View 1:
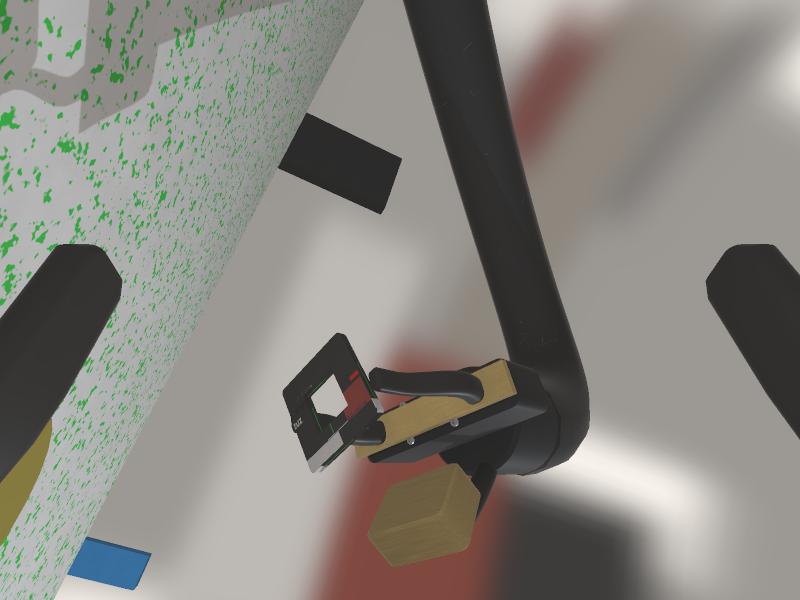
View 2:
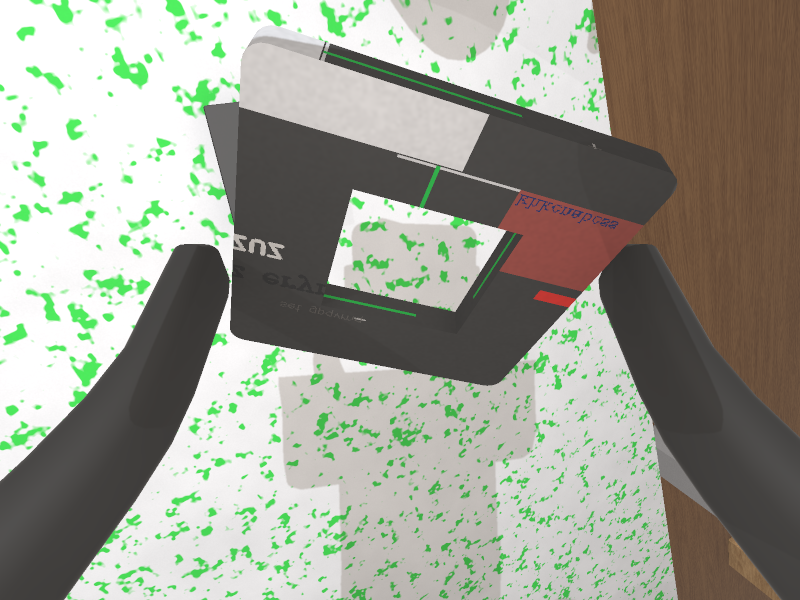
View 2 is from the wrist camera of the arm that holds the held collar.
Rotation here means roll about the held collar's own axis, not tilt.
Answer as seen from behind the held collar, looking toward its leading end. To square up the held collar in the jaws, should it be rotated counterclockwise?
yes

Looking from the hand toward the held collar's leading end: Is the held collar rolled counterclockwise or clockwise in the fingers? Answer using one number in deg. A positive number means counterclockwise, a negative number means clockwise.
-17

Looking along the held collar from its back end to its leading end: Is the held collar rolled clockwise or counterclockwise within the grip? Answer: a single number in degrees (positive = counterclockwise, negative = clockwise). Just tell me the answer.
-17

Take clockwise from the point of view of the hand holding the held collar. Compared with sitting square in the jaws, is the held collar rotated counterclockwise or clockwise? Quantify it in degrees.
clockwise, 17 deg
